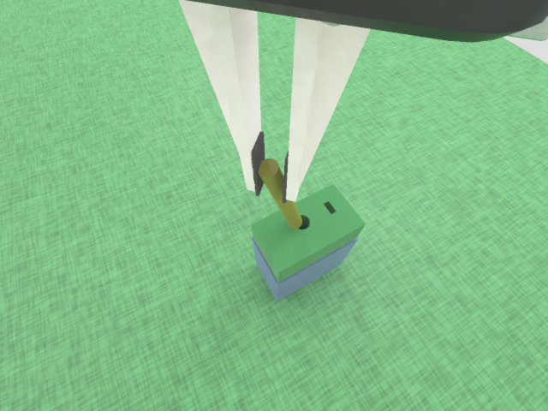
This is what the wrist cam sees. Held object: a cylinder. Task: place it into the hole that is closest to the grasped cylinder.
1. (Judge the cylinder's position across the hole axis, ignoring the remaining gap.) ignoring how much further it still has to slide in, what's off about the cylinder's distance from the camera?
it's too close
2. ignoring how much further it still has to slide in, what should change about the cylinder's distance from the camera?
make it farther
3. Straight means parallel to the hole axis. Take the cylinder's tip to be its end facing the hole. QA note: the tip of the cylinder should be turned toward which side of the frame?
Left
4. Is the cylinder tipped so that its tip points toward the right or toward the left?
Its tip points toward the right.
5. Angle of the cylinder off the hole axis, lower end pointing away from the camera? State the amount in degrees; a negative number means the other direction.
9
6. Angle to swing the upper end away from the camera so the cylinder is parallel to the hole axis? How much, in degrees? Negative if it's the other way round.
9
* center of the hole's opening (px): (301, 222)
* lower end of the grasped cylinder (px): (295, 221)
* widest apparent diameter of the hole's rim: 16 px
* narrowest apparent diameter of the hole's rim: 14 px
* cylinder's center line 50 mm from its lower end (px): (279, 190)
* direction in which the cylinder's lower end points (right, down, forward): [0.24, 0.39, 0.89]
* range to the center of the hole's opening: 19.4 cm
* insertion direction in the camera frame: [0.00, 0.50, 0.87]
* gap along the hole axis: 2.6 mm
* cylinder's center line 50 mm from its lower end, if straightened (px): (301, 180)
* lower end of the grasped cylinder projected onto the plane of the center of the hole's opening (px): (294, 223)
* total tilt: 15 degrees
